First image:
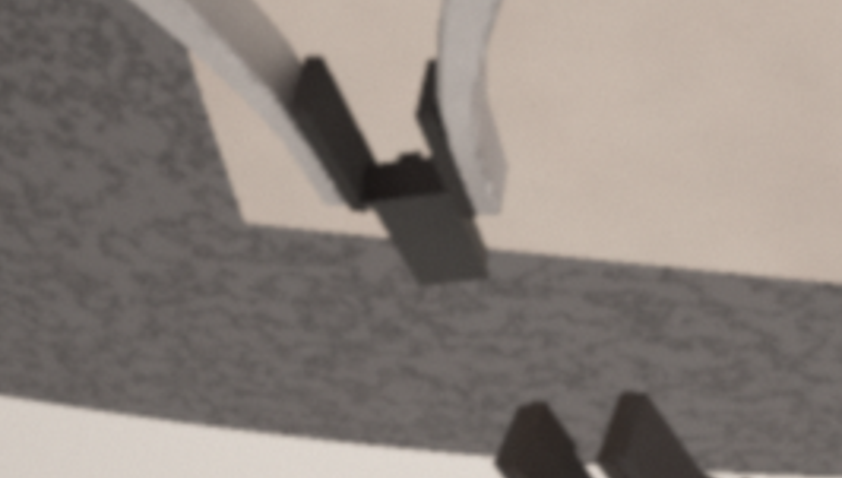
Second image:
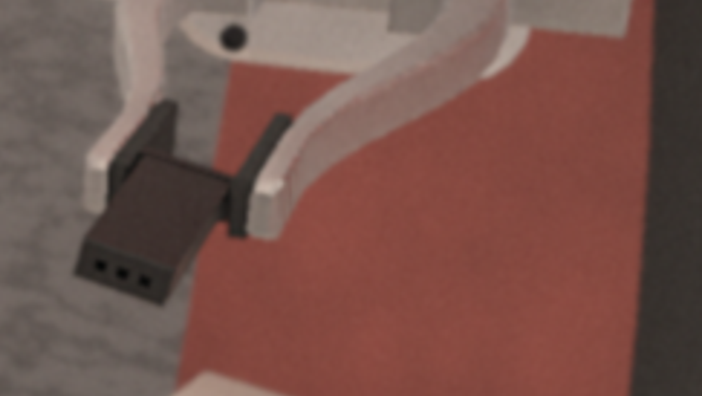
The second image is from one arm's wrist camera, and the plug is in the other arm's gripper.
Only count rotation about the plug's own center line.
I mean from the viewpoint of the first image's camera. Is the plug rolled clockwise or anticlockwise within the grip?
Anticlockwise
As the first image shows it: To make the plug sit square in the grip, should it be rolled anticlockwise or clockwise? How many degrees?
Clockwise, 11.1°
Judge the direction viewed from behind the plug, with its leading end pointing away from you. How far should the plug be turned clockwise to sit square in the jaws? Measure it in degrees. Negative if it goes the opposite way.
11.1
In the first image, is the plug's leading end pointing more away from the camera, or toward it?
Away
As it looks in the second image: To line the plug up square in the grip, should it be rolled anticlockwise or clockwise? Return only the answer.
Anticlockwise
